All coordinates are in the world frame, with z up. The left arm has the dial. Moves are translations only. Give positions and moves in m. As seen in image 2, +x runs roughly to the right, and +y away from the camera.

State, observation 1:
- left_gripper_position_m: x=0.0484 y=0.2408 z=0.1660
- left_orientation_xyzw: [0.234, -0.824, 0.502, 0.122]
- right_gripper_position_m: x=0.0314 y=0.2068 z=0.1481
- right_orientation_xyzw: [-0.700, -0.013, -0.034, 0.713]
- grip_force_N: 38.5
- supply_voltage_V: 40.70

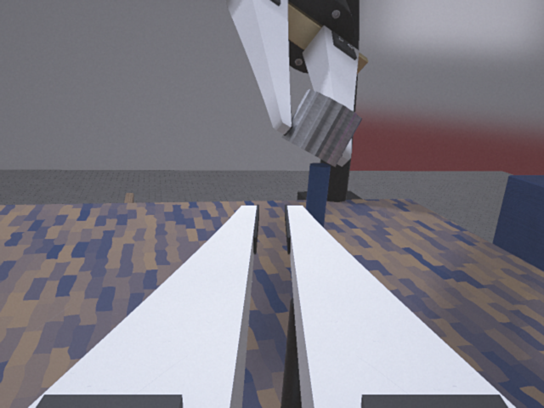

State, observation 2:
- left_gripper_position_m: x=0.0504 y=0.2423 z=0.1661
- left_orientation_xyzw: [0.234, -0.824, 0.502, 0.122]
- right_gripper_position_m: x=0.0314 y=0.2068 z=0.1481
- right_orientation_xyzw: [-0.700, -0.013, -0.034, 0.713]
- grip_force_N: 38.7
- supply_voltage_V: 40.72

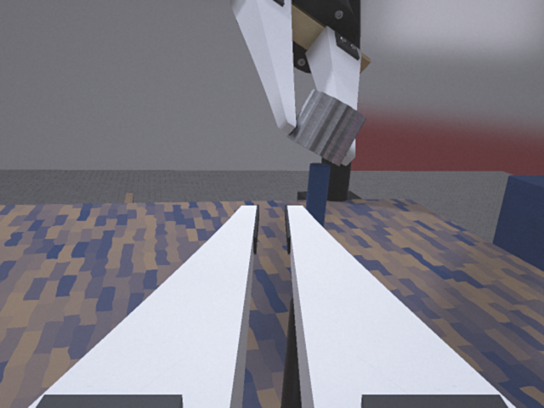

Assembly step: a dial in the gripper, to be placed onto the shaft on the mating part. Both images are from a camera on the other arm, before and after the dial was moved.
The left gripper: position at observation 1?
x=0.0484 y=0.2408 z=0.1660

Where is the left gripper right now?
x=0.0504 y=0.2423 z=0.1661
